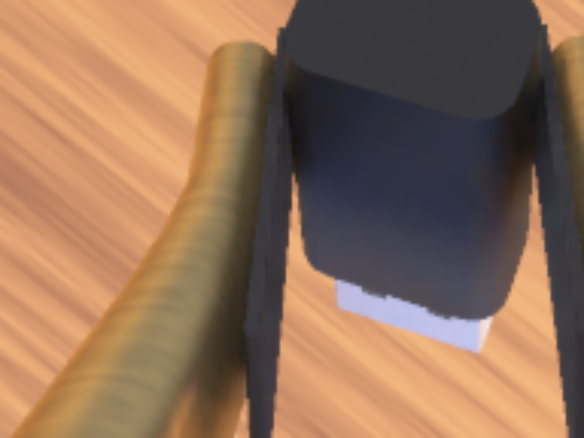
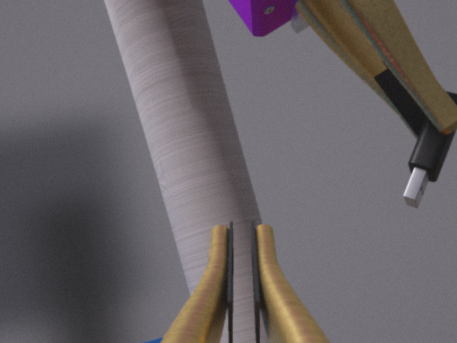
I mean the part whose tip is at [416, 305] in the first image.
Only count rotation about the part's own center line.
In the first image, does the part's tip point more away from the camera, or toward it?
Away
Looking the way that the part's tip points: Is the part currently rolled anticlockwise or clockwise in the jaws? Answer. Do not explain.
Clockwise
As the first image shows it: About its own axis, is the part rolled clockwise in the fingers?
Yes
